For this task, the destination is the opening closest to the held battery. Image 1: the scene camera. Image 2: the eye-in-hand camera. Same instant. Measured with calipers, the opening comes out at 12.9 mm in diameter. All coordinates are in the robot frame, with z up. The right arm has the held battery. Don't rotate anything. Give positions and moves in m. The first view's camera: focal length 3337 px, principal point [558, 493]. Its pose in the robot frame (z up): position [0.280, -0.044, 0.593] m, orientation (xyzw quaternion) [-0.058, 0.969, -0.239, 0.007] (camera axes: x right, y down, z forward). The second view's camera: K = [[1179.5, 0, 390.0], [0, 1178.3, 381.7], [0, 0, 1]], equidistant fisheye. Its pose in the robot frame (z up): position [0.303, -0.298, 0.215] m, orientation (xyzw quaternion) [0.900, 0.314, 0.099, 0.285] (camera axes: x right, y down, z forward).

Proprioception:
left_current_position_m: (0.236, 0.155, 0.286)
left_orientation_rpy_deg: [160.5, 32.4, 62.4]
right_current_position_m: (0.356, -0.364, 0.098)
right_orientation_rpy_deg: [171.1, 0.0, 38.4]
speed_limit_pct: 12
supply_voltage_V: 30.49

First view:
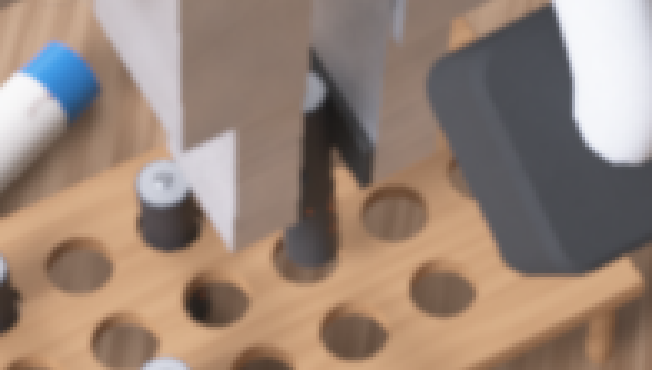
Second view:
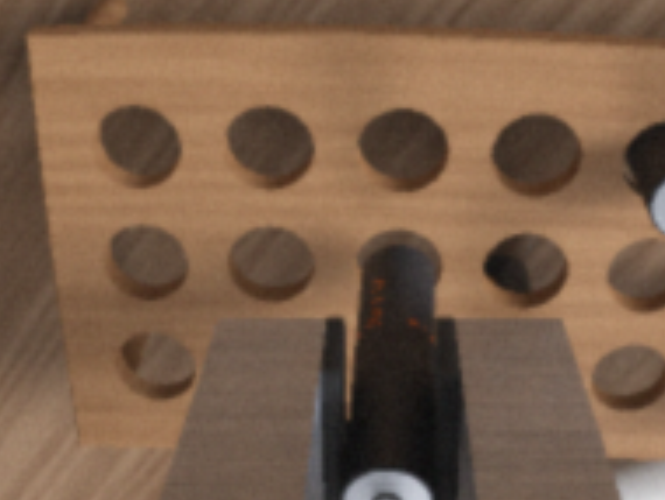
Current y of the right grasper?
-0.364 m
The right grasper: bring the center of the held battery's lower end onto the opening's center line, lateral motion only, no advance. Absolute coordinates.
(0.358, -0.367, 0.098)
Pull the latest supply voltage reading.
30.49 V
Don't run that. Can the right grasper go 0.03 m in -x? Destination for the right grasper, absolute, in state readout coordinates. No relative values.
(0.326, -0.364, 0.098)
